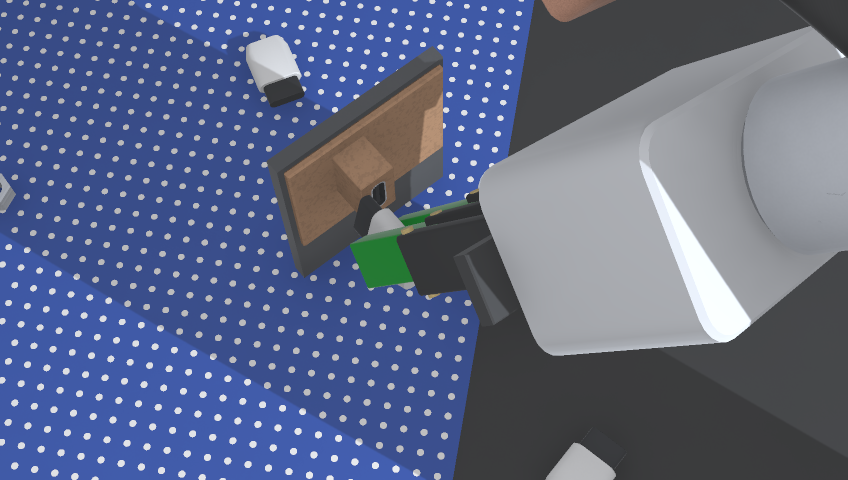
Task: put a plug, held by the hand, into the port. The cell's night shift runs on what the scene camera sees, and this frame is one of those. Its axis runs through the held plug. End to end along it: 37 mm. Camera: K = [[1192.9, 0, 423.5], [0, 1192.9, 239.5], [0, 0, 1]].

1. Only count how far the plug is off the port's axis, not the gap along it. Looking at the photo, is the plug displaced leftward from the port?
Yes
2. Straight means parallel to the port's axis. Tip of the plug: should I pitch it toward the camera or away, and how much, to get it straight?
Toward, 10°
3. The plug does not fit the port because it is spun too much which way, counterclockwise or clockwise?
clockwise
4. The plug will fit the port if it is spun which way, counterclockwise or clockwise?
counterclockwise
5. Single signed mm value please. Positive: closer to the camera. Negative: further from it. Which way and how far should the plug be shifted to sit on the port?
-9
